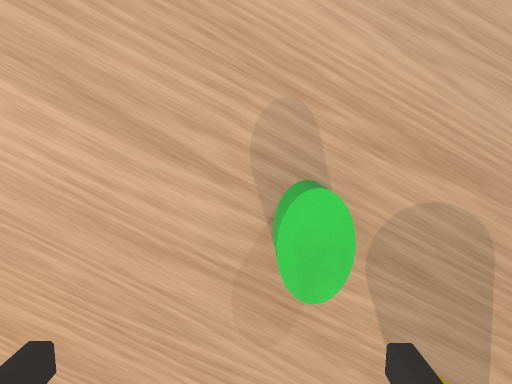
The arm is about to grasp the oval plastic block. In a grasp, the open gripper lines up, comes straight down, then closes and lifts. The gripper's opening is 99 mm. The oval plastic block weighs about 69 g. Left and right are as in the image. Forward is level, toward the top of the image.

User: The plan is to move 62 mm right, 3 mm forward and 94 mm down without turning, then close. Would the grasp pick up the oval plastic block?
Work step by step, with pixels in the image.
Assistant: Open fingertips: (259, 248) and (430, 249)
Their height above the table: 20 mm
Way in: clear.
The fingers overlap it by 17 mm from their tips.
Width at the pads: 40 mm
Once gripped, the pads press on it about 5° from head-on.
Weight: about 69 g
Center of mass: (310, 237), 6 mm horizontally from the middle of where it's gripped
The pads can hold that.
Answer: Yes

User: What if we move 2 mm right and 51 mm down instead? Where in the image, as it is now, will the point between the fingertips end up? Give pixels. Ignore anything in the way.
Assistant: (237, 285)

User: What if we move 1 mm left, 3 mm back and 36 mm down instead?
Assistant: (227, 308)
